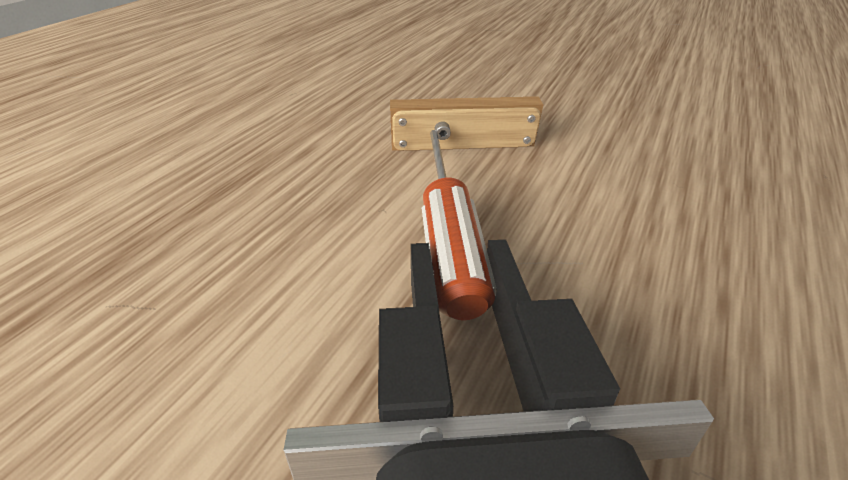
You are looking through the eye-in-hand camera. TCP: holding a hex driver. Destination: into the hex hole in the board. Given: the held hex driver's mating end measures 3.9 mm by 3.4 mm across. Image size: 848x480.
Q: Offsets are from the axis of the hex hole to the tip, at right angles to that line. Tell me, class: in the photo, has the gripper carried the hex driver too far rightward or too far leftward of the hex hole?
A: It has carried it too far leftward.

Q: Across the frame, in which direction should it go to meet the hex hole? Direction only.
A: right

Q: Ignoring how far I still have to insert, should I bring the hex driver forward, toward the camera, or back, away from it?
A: I should bring it back.
